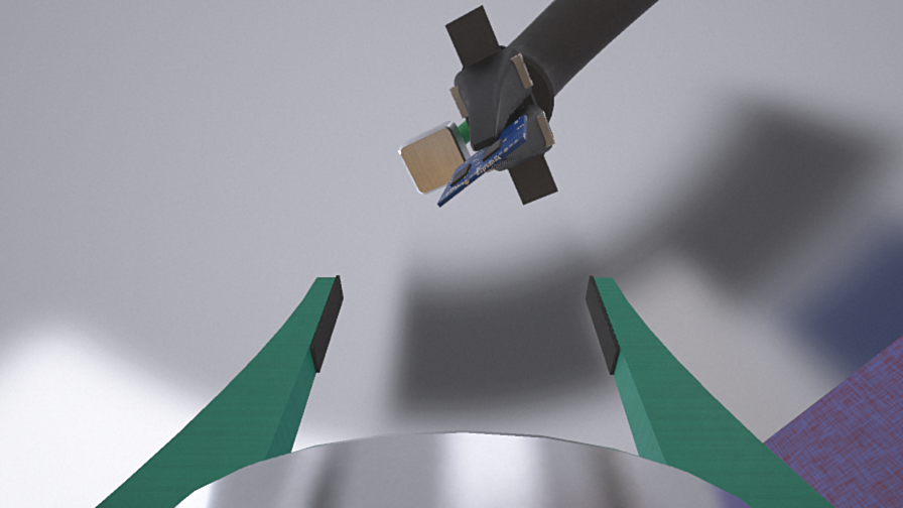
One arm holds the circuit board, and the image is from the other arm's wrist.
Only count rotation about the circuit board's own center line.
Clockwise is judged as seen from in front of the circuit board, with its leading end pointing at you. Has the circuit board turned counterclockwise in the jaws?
Yes
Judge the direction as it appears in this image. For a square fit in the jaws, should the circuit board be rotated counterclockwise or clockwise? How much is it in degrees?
Clockwise, 14°
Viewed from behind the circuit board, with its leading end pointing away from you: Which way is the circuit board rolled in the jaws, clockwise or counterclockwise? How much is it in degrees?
Clockwise, 14°
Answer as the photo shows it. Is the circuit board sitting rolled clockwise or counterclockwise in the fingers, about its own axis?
Counterclockwise
